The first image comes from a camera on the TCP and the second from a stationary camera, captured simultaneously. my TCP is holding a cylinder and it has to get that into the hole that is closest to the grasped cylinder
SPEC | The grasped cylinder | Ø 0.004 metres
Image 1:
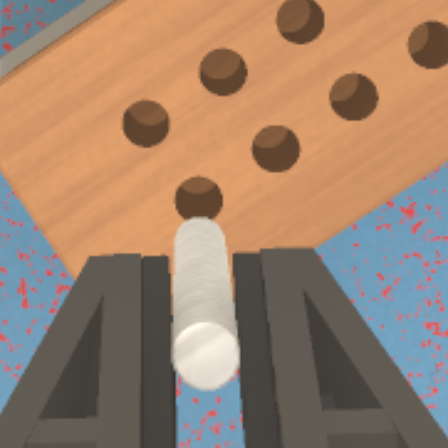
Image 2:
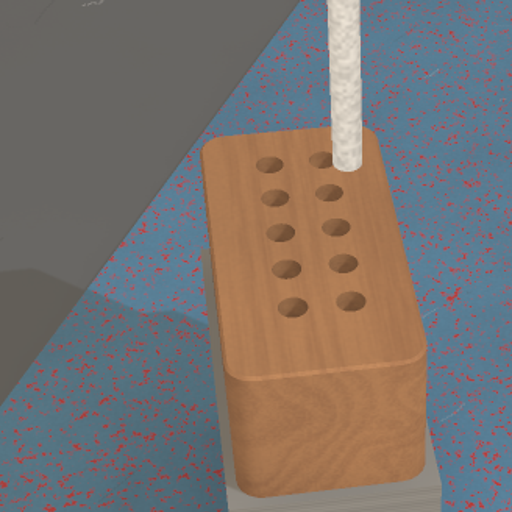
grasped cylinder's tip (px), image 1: (199, 241)
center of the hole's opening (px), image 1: (198, 200)
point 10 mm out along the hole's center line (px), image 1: (199, 214)
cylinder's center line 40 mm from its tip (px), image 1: (205, 337)
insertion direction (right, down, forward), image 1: [0.10, 0.00, 1.00]
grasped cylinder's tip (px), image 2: (347, 163)
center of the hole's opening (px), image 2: (351, 301)
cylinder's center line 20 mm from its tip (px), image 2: (344, 37)
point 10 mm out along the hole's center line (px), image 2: (349, 249)
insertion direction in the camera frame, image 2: [-0.01, 0.71, 0.70]
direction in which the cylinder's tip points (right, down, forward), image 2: [-0.01, 0.71, 0.71]
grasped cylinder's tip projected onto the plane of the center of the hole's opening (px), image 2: (351, 302)
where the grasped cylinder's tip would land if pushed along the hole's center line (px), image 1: (197, 201)
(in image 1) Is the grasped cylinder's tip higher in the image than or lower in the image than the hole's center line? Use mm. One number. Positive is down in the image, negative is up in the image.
0.1
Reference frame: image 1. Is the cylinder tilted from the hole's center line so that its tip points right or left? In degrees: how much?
0.0°
